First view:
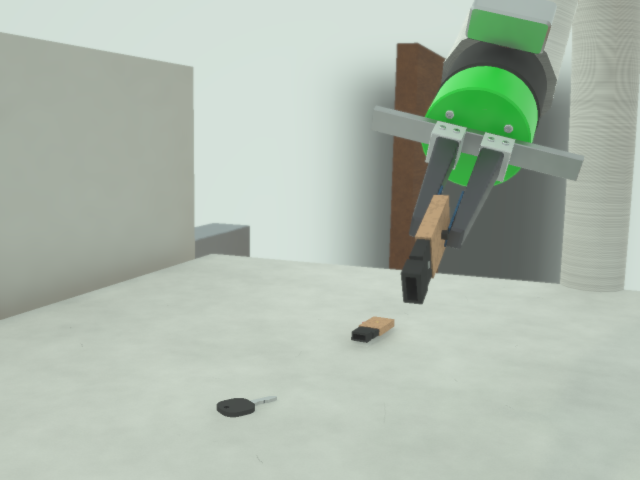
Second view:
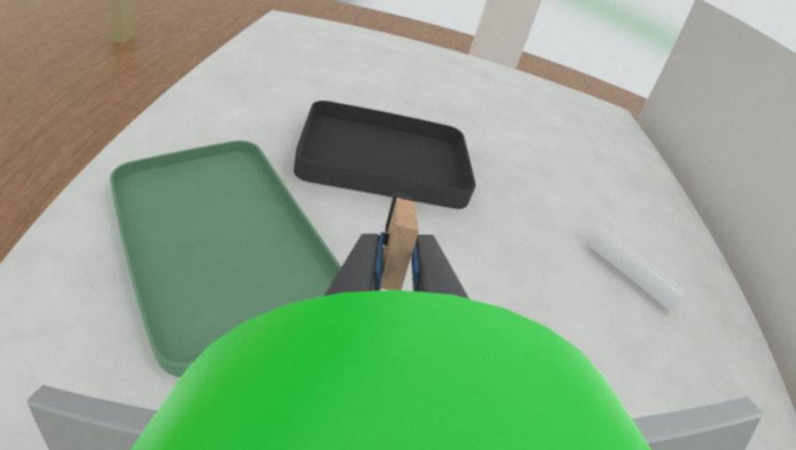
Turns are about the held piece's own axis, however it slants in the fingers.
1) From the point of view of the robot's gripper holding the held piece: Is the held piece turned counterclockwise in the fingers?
No
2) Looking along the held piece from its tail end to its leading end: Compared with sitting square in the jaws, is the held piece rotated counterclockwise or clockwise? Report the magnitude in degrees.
13.8° clockwise
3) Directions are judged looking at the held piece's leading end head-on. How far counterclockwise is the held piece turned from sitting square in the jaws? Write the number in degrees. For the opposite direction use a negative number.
+13.8
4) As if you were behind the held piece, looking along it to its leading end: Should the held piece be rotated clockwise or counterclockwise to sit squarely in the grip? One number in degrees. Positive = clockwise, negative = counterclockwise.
-13.8
